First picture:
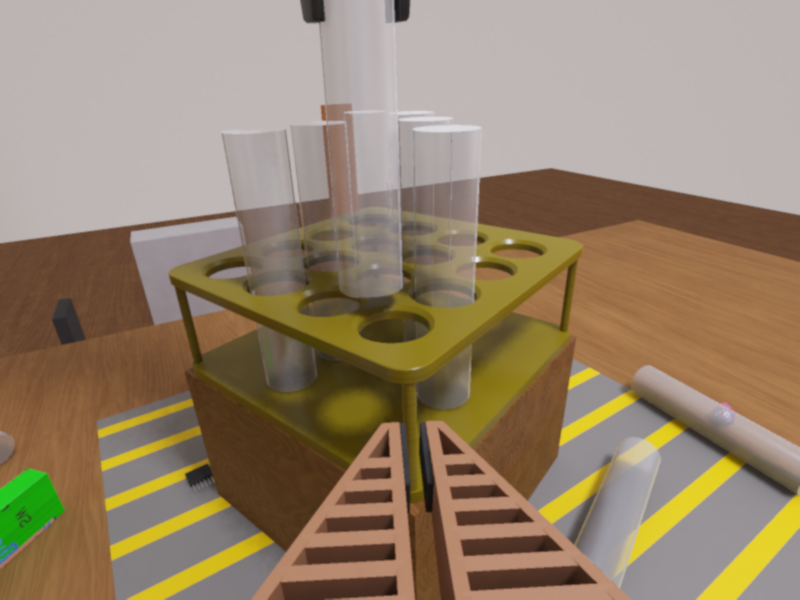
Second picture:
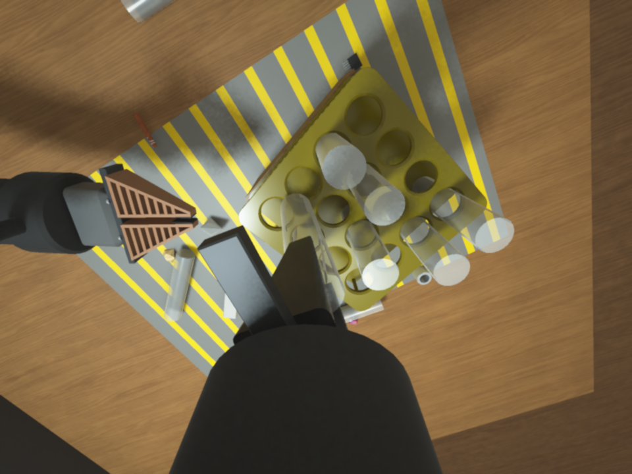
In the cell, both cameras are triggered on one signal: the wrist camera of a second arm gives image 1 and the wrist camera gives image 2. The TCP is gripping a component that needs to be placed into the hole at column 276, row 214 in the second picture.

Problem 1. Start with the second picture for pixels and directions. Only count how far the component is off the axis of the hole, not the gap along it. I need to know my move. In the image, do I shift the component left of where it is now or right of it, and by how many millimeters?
Left of it, 15.7 mm
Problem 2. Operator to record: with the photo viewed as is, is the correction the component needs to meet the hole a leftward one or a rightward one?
Leftward
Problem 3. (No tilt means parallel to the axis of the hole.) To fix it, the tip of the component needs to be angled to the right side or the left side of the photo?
It needs to be angled to the right side.
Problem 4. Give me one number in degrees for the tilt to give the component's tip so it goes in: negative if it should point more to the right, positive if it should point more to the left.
-5°
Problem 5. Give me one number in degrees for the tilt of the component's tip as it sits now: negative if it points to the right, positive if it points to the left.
+5°
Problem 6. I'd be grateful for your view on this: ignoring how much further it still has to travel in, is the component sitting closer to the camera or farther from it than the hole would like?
closer
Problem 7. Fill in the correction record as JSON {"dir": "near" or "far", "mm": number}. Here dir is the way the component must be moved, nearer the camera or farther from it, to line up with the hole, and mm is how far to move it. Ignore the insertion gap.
{"dir": "far", "mm": 11.4}
